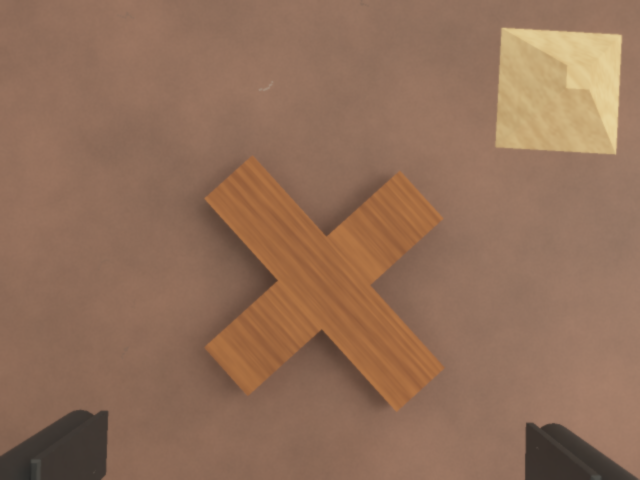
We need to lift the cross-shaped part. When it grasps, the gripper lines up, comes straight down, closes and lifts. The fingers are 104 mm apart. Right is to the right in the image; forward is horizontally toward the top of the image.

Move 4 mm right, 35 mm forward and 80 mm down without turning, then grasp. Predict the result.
It's held firmly, and lifts cleanly.

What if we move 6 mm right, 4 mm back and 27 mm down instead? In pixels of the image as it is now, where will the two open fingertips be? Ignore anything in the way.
[161, 426] and [515, 436]

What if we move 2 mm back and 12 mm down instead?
[123, 434] and [509, 445]

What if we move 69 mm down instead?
[174, 384] and [461, 392]

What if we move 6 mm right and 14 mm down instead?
[148, 426] and [530, 437]

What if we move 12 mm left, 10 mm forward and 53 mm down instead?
[128, 362] and [436, 371]
